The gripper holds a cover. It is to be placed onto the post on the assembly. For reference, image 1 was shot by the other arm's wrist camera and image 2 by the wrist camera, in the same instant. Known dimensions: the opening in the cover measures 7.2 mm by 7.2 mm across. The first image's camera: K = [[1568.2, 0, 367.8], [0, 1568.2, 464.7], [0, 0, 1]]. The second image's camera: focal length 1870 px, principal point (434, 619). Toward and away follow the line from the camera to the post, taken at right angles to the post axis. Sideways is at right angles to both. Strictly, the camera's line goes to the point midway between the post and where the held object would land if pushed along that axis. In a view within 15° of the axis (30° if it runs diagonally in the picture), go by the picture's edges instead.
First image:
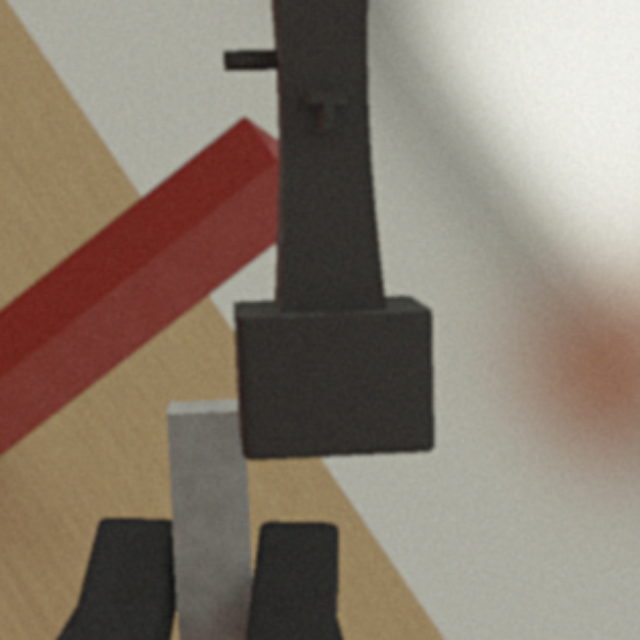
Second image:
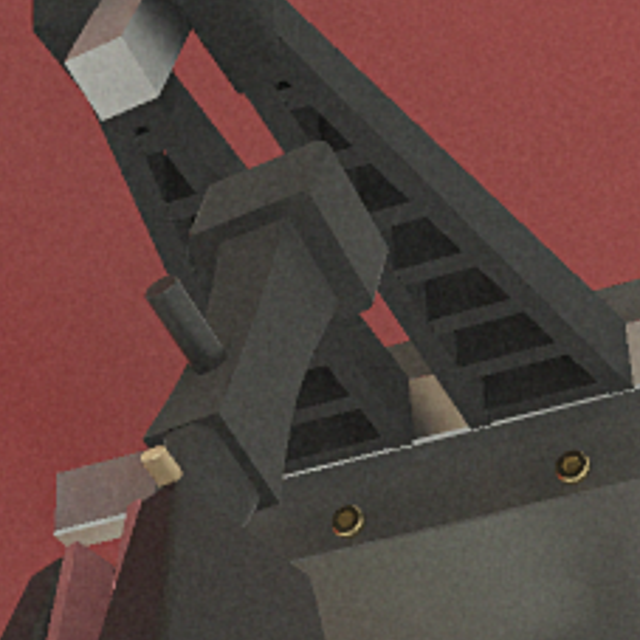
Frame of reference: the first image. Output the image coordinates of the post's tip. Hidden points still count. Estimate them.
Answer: (206, 406)
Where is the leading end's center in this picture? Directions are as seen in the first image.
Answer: (332, 440)
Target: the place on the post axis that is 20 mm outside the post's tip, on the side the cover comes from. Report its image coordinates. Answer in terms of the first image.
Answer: (194, 175)
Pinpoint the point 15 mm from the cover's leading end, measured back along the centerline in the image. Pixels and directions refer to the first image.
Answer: (326, 240)
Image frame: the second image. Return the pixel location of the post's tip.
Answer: (111, 79)
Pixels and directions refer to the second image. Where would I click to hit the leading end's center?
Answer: (299, 218)
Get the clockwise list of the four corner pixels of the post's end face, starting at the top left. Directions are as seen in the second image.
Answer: (64, 62), (121, 36), (158, 96), (101, 120)
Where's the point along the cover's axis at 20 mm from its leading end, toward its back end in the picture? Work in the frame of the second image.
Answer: (260, 330)
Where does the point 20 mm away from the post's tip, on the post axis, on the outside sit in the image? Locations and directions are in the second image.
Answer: (55, 184)
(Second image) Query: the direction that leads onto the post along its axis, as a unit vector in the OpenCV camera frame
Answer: [0.13, -0.68, 0.73]
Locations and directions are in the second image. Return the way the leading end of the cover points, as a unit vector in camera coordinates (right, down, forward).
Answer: [0.13, -0.67, 0.73]
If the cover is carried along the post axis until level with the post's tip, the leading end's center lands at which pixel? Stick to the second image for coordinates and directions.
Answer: (299, 217)
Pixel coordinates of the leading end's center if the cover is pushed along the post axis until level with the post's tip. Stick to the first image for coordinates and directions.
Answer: (332, 442)
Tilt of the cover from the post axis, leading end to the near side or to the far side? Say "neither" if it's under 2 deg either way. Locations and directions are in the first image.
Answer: neither
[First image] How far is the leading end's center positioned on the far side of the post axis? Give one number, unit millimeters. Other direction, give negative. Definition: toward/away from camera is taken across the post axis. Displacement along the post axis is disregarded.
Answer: -20
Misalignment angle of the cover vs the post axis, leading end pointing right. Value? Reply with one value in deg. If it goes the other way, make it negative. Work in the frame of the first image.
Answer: 0
